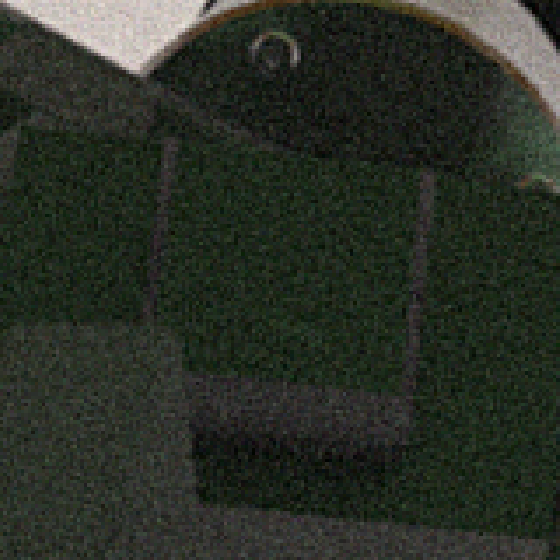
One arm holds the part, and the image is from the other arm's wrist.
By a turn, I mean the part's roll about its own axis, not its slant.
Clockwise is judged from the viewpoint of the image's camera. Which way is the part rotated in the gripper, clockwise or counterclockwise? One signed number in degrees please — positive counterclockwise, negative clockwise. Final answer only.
19
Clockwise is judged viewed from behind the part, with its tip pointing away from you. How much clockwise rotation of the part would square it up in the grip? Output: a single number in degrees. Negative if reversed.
-19
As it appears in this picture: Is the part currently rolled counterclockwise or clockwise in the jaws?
counterclockwise
